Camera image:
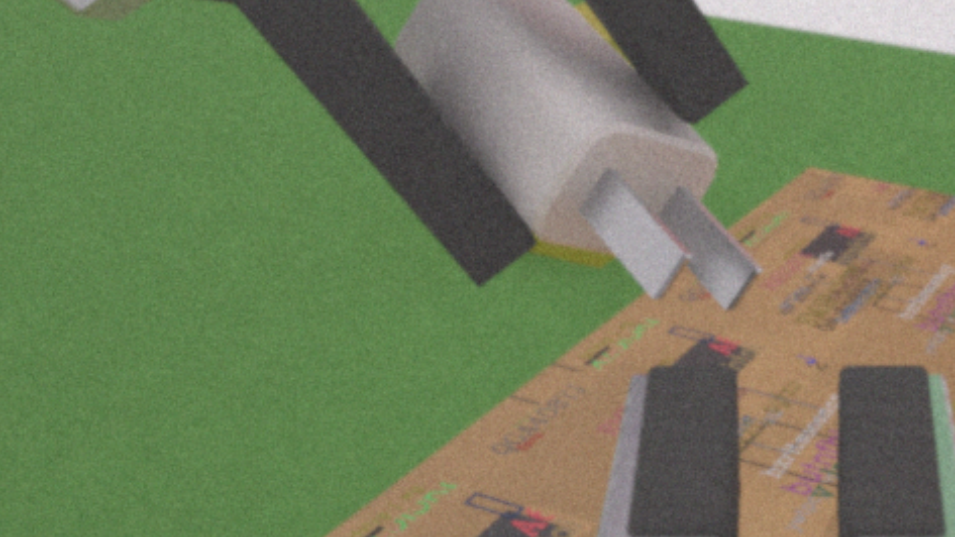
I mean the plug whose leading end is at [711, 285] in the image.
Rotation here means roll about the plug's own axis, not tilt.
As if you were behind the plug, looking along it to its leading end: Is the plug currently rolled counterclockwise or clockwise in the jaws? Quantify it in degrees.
clockwise, 28 degrees
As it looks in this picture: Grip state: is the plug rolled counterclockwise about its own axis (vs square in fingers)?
yes
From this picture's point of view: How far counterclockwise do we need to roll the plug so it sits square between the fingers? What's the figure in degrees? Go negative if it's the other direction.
-28
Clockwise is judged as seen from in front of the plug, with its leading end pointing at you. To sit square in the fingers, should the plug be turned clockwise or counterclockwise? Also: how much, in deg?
clockwise, 28 degrees
